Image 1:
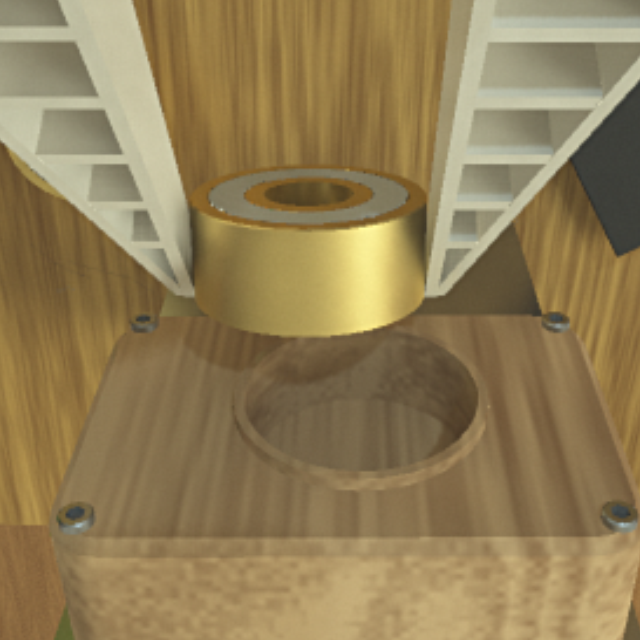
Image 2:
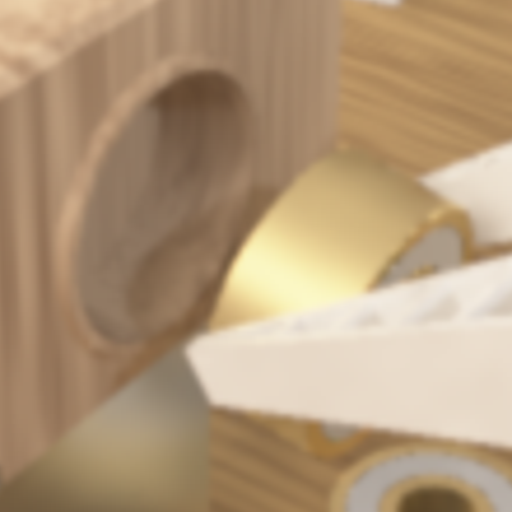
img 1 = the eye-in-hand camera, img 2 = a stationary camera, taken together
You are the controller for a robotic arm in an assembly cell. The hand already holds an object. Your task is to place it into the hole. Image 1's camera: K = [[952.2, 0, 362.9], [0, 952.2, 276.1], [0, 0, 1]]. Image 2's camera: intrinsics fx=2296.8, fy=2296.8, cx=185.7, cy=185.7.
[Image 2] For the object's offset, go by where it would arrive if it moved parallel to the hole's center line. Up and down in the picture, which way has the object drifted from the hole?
Down
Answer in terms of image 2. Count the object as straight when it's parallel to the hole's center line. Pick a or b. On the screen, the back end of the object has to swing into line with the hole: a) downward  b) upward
b
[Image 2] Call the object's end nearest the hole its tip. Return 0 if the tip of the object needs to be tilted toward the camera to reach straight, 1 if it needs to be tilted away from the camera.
1
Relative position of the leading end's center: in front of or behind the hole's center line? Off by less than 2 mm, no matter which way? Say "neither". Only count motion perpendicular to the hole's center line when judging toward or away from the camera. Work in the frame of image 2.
behind
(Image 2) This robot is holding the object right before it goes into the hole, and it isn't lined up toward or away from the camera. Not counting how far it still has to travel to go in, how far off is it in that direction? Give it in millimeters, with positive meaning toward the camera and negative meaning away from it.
-13.5 mm
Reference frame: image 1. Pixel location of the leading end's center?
(310, 289)
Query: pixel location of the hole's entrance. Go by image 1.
(361, 391)
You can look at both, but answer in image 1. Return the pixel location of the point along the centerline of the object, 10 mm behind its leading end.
(309, 236)
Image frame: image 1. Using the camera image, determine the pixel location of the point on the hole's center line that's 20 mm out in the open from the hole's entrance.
(361, 296)
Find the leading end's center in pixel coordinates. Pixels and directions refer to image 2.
(291, 273)
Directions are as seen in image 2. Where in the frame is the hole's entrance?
(169, 208)
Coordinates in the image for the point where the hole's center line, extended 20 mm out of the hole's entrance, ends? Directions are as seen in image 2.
(284, 256)
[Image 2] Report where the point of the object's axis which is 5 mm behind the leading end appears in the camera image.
(319, 290)
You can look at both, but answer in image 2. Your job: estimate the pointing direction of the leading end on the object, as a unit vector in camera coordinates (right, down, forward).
[-0.79, -0.47, 0.41]
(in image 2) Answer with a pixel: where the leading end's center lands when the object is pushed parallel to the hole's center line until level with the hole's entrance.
(207, 237)
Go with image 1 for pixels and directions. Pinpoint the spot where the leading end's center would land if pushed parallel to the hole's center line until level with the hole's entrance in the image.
(312, 358)
